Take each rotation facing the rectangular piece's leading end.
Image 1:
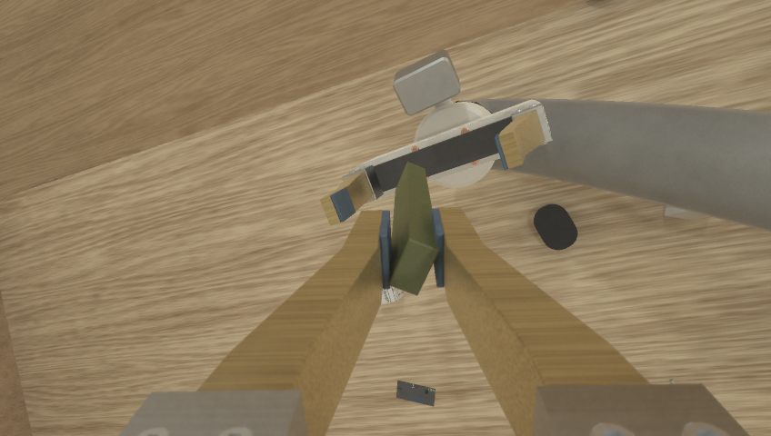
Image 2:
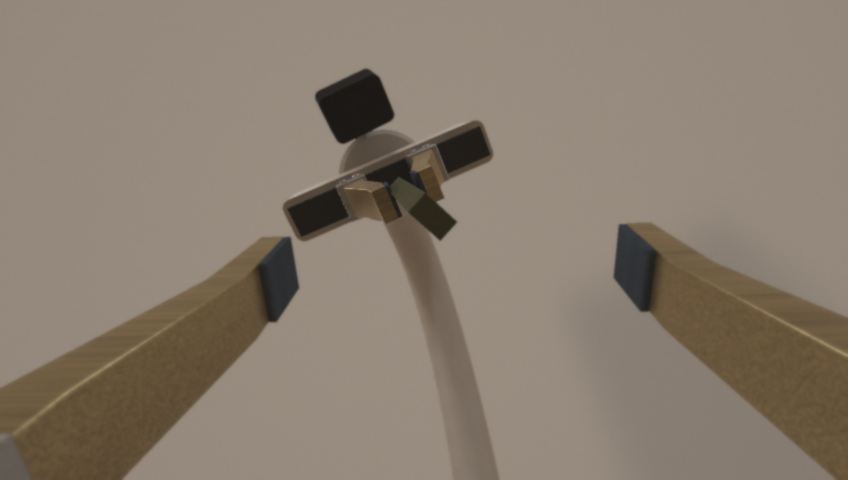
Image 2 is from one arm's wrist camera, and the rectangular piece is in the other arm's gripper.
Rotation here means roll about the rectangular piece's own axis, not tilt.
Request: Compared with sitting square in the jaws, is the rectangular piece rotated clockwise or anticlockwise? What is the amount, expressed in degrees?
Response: anticlockwise, 25 degrees
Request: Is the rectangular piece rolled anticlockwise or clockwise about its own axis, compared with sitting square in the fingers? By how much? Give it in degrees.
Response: anticlockwise, 25 degrees
